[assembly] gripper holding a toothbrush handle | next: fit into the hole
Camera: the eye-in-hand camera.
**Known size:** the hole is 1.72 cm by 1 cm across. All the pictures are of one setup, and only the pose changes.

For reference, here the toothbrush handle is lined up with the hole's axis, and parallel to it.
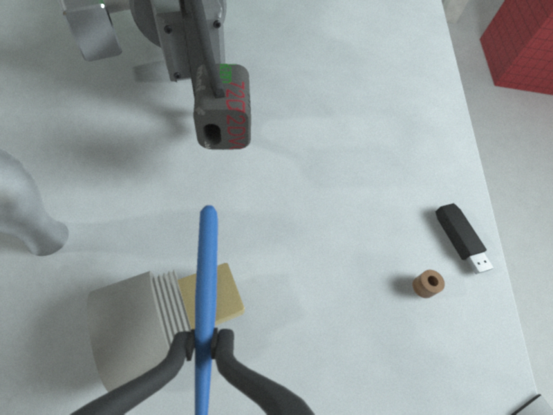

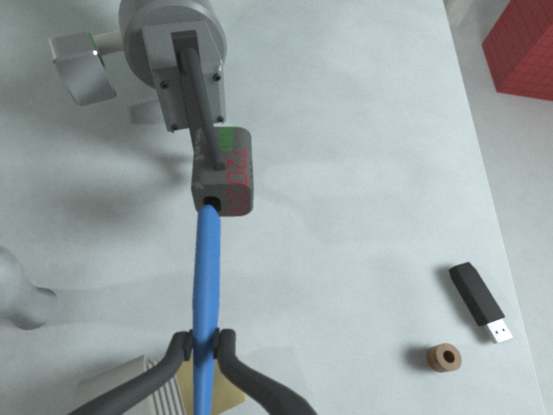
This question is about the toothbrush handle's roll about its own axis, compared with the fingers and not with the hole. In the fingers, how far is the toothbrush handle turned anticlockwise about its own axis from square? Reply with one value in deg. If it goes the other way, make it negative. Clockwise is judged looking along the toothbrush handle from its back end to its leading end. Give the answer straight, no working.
19
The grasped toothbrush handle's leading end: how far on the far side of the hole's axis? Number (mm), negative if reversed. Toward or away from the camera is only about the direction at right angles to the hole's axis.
-10
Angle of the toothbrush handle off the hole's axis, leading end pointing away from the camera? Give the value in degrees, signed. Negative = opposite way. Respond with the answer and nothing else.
0
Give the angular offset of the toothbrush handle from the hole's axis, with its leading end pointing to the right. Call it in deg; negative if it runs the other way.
0

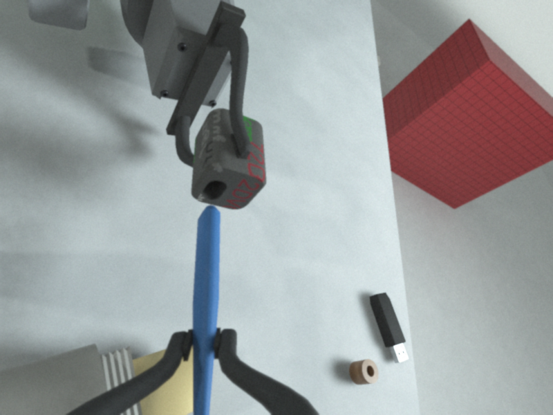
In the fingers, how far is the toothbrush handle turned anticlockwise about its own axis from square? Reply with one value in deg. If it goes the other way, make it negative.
-28
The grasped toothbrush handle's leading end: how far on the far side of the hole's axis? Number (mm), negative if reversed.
4
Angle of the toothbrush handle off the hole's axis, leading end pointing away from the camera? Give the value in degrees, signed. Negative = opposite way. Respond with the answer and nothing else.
0
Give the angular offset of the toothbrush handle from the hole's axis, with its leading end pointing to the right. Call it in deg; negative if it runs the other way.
0

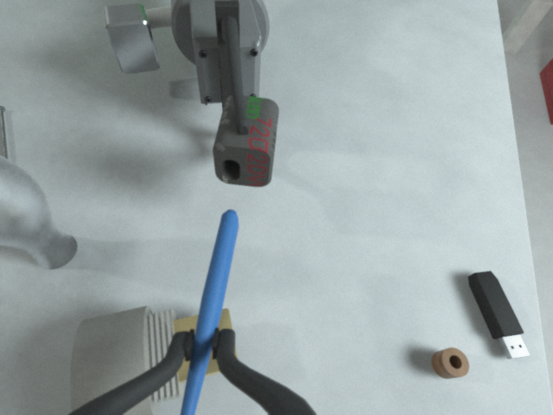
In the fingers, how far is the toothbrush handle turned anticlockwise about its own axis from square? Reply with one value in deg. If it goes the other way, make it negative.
2
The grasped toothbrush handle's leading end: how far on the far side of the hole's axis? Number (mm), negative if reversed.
2
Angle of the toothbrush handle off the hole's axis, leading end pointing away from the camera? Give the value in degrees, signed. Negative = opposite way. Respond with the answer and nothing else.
2
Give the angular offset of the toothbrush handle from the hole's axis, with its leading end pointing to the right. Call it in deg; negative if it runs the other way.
2

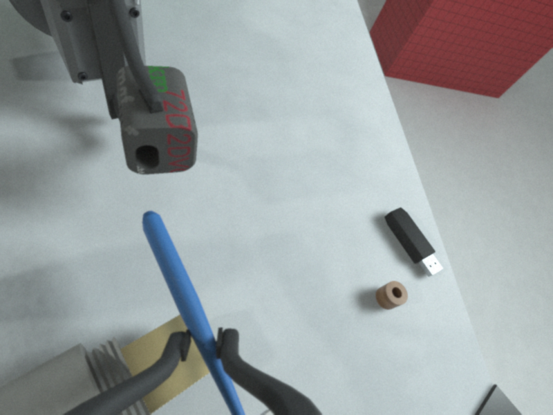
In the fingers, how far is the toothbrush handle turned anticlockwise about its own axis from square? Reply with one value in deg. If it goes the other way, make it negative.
-13
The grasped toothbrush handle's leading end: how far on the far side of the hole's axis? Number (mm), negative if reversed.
16
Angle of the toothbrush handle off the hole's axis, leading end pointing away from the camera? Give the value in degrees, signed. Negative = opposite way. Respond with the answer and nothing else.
-1
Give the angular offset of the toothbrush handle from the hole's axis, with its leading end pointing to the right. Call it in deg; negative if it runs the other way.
-14

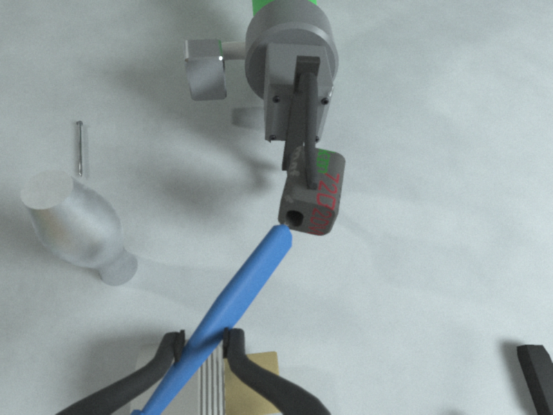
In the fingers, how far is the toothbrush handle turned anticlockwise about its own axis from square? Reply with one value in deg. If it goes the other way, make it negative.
31
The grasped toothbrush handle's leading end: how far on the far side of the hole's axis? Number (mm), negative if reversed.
-17
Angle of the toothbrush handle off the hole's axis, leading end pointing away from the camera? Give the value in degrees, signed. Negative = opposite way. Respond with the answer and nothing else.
1
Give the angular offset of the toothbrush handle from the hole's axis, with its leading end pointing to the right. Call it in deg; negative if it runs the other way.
20
